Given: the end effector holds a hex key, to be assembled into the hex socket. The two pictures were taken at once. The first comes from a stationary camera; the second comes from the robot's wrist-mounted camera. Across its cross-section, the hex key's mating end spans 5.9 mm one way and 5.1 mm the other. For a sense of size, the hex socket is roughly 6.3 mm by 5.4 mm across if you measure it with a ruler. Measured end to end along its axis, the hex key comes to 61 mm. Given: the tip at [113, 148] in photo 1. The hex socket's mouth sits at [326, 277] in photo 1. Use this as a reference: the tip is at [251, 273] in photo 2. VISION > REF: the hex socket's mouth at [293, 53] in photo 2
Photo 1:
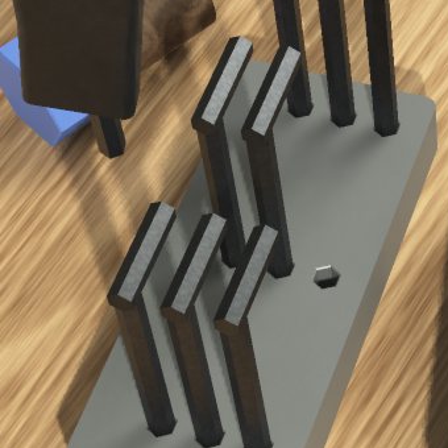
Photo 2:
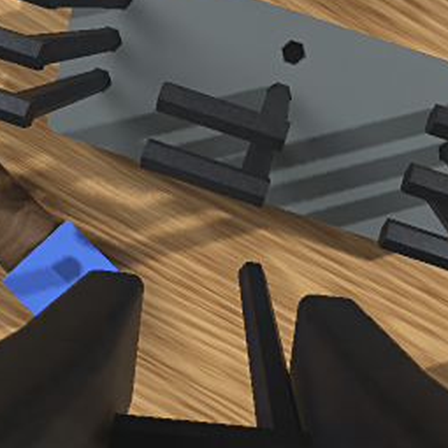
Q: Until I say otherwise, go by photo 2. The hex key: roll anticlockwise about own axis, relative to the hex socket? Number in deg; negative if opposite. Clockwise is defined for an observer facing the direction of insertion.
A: +11

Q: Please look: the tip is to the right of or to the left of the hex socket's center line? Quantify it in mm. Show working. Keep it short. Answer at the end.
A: Tip at [251, 273], hex socket at [293, 53]
Gap along the axis ≈ 41.0 mm
Pushed straight in, it lands at [262, 213]
Its miss has a component of 26.2 px to the left
Scale that way ≈ 3.87 px/mm
Offset = 26.2 / 3.87 = 6.8 mm
Answer: Left, 6.8 mm

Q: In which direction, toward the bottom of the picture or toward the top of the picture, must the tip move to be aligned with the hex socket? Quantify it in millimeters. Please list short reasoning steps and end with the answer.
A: Tip at [251, 273], hex socket at [293, 53]
Gap along the axis ≈ 41.0 mm
Pushed straight in, it lands at [262, 213]
Its miss has a component of 160.2 px toward the bottom of the picture
Scale that way ≈ 3.8 px/mm
Offset = 160.2 / 3.8 = 42.2 mm
Answer: Up, 42.2 mm

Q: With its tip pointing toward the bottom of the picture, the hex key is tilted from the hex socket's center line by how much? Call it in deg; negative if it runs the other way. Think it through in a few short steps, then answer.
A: Tip at [251, 273]
50 mm back along its center line: [276, 413]
If it were straight, that would be at [224, 422]
The difference has a component of 10.0 px toward the top of the picture
At about 6.52 px/mm, that's 10.0 / 6.52 = 1.5 mm
Its rear end leans asin(1.5 / 50) = 2° that way, so its tip points toward the bottom of the picture
Answer: +2
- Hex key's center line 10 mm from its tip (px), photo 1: [106, 124]
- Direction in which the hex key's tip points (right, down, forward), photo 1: [-0.08, 0.48, 0.87]
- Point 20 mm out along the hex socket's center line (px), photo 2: [292, 59]
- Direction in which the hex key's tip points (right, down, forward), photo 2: [-0.01, -0.26, 0.97]
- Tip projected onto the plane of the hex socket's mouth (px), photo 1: [141, 258]
